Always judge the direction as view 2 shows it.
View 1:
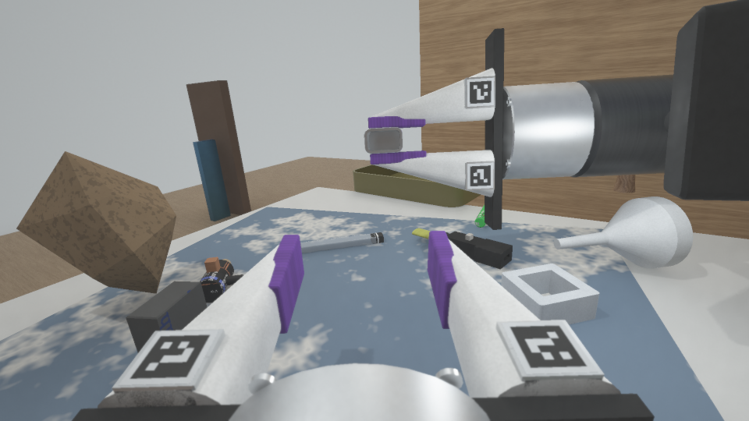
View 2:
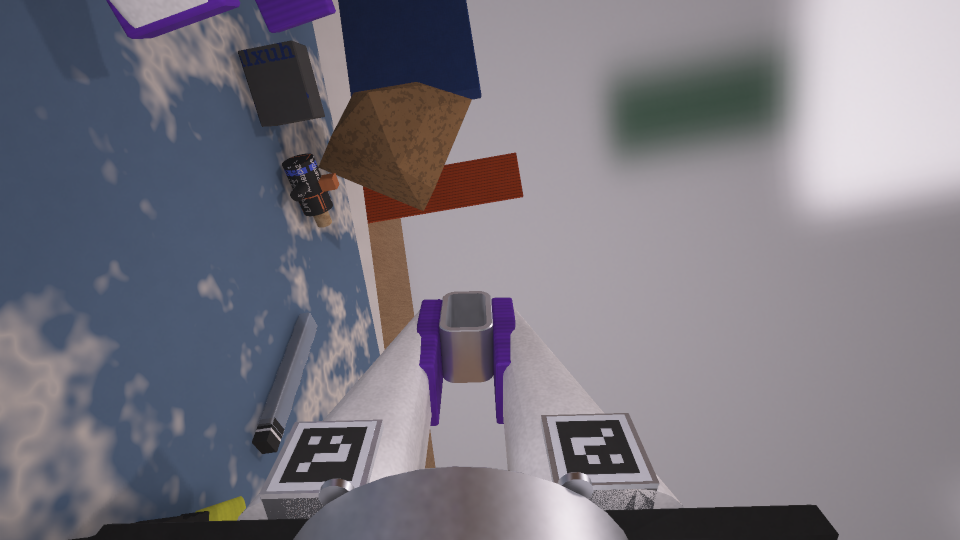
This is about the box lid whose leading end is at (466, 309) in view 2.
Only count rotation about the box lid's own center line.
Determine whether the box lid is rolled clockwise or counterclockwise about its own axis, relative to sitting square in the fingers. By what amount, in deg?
0.0°
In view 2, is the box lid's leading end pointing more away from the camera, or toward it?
toward
